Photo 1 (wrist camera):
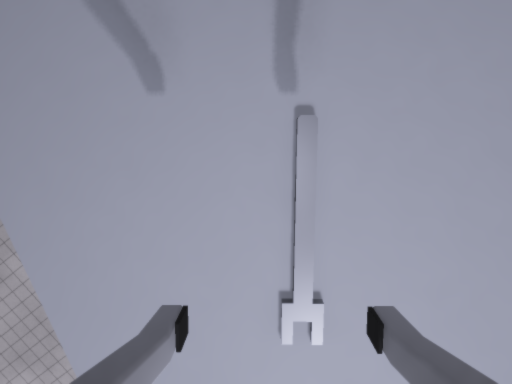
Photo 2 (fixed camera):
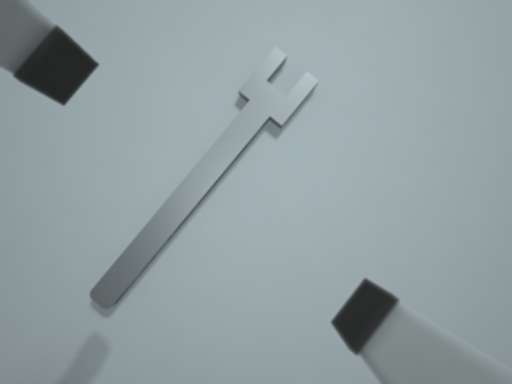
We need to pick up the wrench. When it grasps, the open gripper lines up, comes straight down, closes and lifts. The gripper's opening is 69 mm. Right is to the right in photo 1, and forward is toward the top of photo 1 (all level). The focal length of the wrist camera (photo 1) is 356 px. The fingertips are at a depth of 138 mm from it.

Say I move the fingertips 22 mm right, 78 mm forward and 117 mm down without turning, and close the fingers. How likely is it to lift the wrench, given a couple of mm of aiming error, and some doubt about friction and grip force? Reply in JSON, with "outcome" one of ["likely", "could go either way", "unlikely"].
{"outcome": "likely"}

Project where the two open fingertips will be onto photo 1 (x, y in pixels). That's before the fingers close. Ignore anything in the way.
(253, 127) and (354, 127)

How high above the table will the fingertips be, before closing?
3 mm

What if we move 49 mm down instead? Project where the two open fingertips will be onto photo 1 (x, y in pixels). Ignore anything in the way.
(207, 272) and (339, 272)

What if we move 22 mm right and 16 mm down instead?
(247, 299) and (408, 300)

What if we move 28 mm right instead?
(259, 318) and (439, 319)

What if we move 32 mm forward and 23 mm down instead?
(197, 224) and (354, 224)
